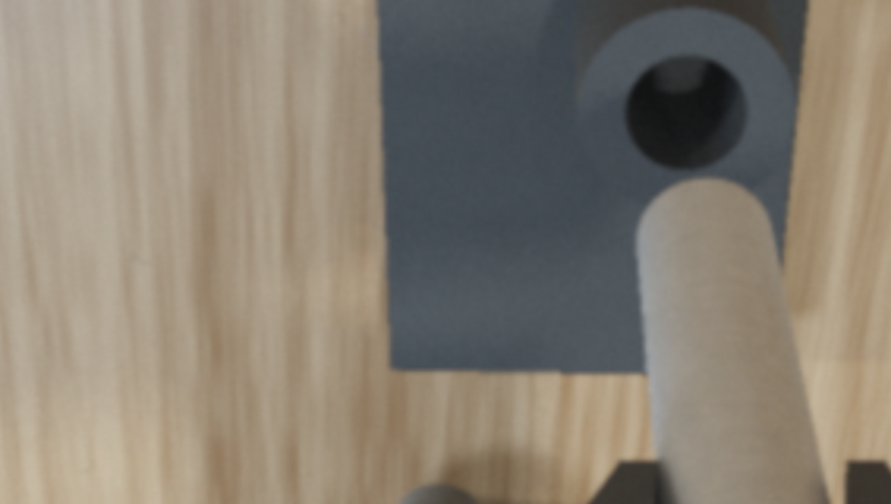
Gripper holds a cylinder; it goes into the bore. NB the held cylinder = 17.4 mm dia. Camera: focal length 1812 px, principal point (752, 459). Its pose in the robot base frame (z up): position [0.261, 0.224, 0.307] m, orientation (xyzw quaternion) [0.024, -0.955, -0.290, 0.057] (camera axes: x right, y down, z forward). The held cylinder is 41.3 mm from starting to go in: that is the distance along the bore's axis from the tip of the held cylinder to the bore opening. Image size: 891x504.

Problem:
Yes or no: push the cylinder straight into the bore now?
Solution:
Yes. It's lined up and straight, so slide it straight in.
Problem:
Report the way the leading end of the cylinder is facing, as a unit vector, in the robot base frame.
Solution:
[0.00, 0.00, -1.00]
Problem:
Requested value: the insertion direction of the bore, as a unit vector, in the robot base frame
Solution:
[0.00, 0.00, -1.00]
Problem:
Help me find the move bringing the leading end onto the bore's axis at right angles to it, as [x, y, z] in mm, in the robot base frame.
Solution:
[-0.3, 0.2, 0.0]
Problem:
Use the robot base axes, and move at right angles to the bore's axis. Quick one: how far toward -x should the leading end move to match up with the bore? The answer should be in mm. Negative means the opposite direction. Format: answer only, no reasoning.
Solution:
0.3
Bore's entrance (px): (686, 113)
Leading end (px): (704, 240)
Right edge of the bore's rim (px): (747, 104)
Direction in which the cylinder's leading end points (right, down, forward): [-0.09, -0.56, 0.83]
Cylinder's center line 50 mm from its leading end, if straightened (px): (739, 457)
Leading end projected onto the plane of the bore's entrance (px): (684, 112)
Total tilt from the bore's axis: 0.3°
